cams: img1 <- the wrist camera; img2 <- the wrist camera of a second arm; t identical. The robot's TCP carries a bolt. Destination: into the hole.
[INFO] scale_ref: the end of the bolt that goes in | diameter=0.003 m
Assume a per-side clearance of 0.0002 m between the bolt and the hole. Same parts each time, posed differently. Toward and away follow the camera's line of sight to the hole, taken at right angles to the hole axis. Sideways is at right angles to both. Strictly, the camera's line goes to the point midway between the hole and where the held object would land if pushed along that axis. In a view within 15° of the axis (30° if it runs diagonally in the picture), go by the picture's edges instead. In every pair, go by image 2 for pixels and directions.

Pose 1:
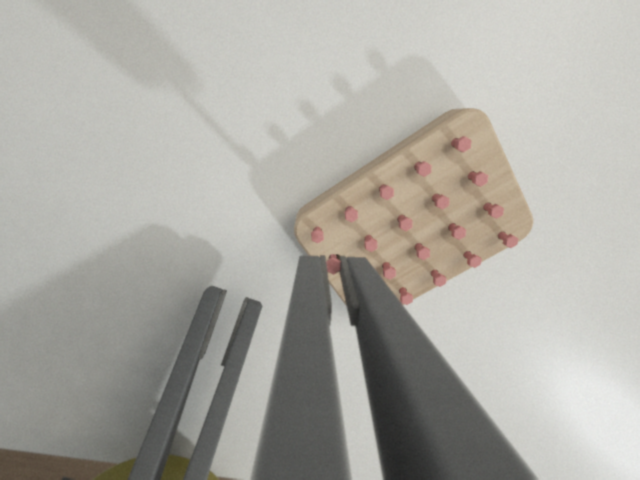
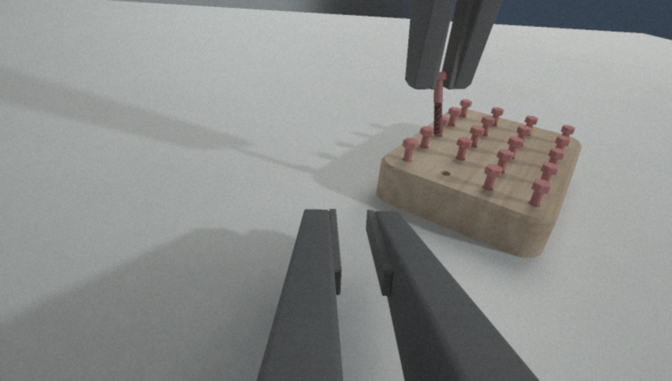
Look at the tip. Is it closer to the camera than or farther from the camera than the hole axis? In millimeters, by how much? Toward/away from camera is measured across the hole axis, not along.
2.6 mm farther

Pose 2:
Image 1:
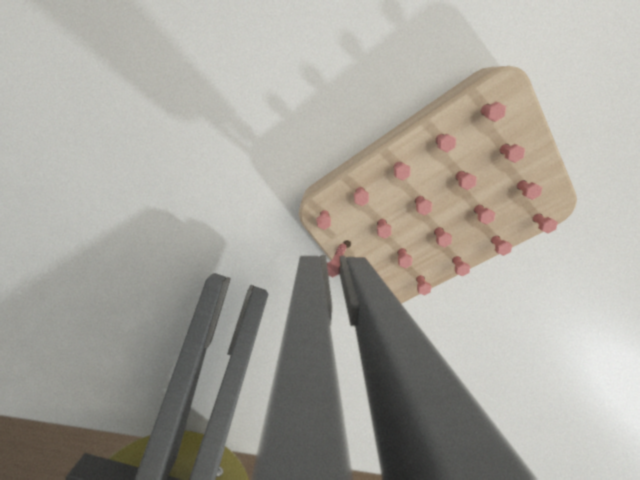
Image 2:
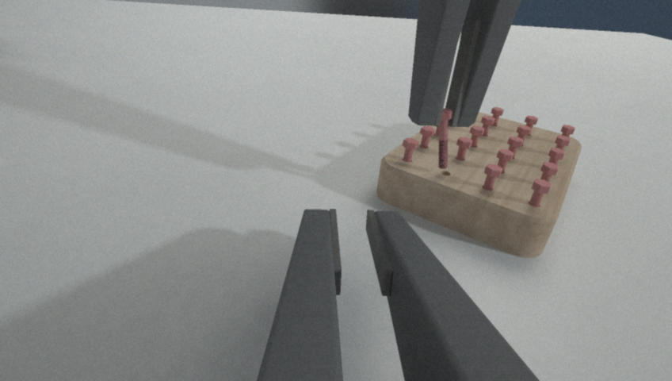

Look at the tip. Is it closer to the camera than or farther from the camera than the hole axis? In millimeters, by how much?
1.1 mm closer

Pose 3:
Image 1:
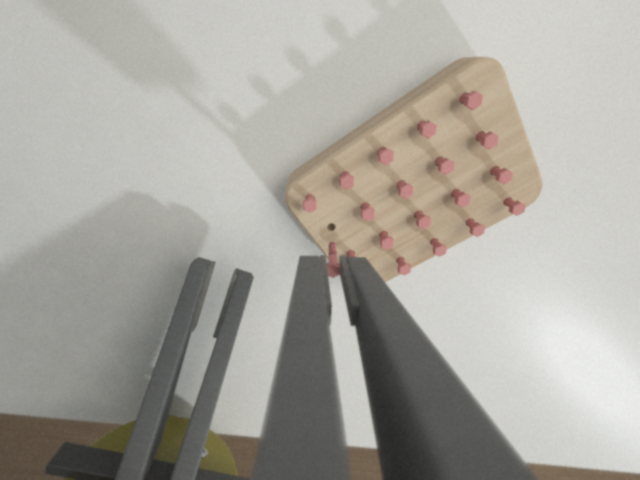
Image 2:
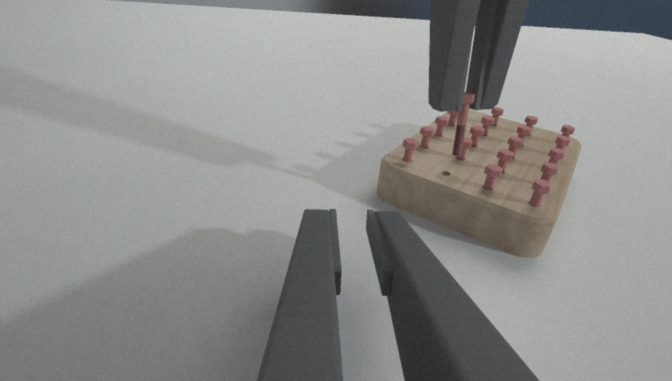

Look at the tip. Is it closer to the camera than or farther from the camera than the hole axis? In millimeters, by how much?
2.3 mm closer

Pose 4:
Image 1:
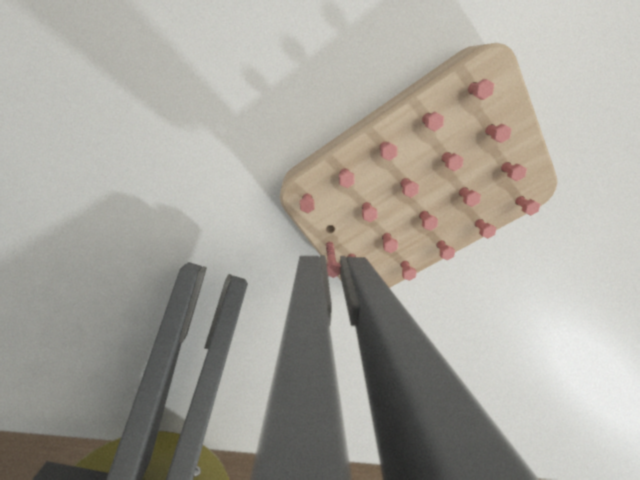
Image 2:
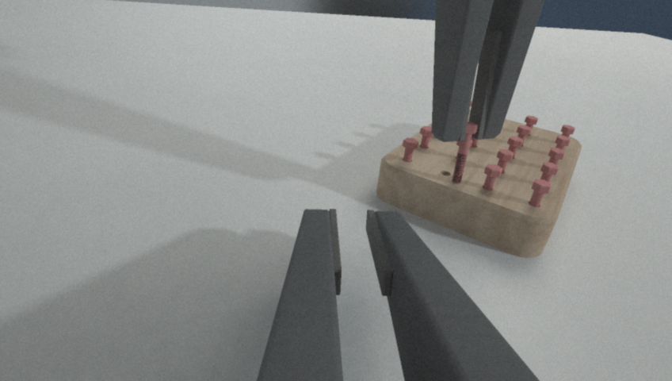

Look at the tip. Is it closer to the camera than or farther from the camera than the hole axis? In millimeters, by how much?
4.7 mm closer

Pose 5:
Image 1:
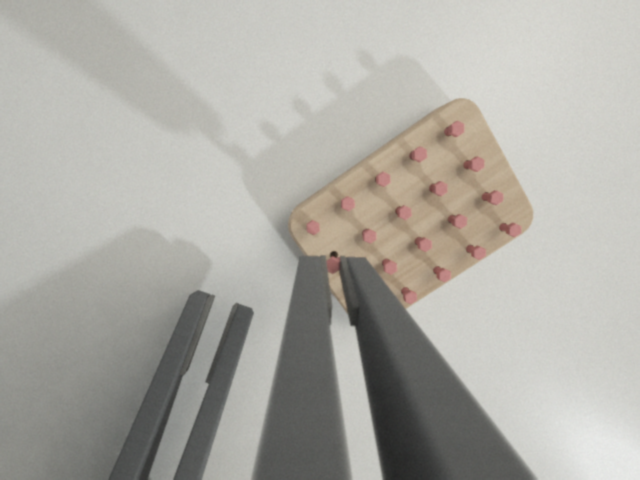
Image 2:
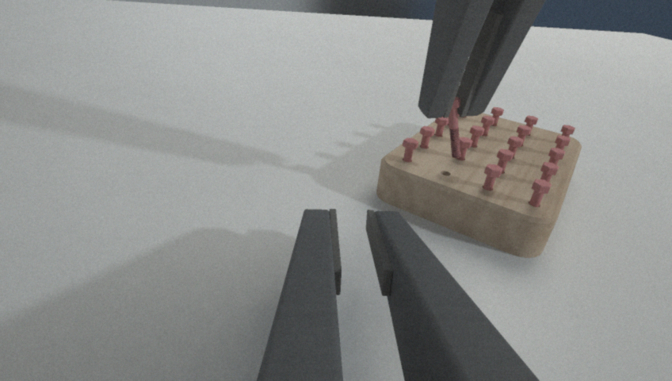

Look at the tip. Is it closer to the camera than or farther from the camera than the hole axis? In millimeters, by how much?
1.4 mm farther

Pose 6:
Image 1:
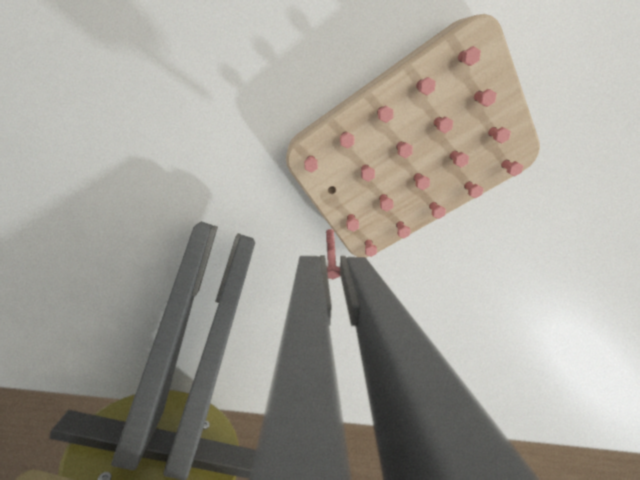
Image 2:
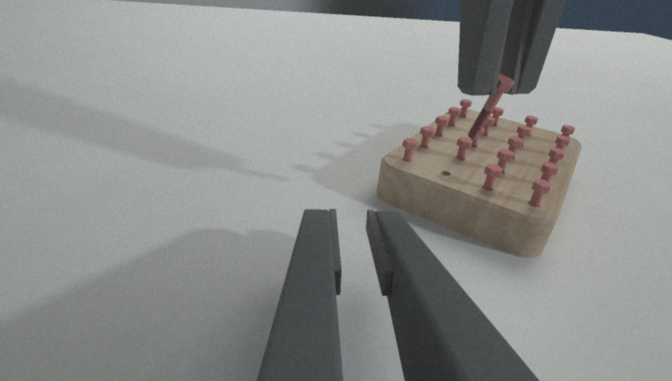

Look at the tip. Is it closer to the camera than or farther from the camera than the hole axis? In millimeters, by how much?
7.8 mm closer
